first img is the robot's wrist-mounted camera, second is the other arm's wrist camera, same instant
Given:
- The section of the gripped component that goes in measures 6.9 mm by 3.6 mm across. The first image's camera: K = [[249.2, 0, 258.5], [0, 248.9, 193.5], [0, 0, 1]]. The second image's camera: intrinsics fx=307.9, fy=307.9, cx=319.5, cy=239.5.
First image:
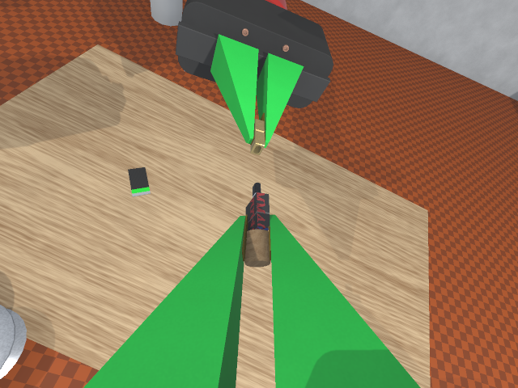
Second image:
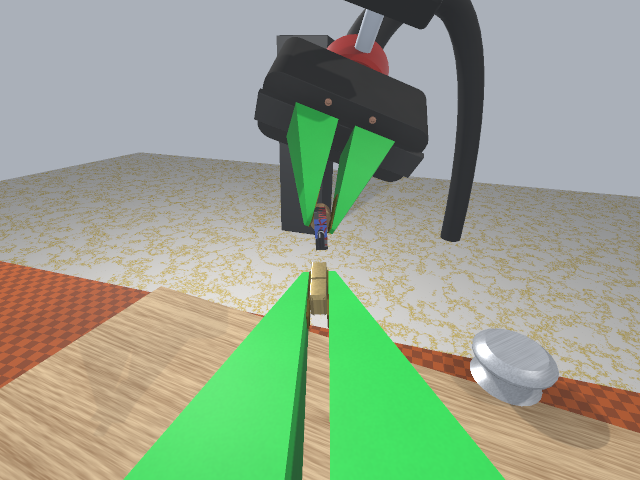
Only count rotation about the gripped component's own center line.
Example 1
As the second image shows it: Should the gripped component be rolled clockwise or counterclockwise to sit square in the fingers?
clockwise

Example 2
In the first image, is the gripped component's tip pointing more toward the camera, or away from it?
away

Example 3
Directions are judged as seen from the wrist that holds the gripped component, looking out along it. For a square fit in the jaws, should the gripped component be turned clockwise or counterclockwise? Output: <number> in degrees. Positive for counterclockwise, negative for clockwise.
23

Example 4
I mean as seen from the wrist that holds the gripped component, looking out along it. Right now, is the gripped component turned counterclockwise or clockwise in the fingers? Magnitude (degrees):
clockwise, 23°

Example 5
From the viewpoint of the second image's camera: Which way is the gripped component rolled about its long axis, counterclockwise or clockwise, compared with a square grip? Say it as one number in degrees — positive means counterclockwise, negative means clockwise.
23
